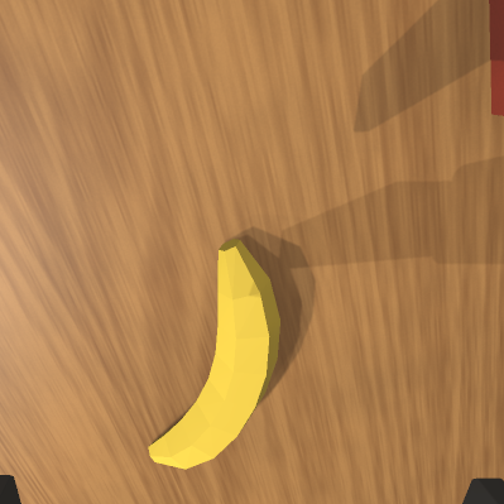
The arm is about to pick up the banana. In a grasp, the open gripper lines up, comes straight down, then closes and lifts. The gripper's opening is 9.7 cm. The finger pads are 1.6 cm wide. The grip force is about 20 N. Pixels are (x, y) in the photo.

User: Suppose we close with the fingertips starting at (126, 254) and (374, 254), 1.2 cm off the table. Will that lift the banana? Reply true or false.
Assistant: false
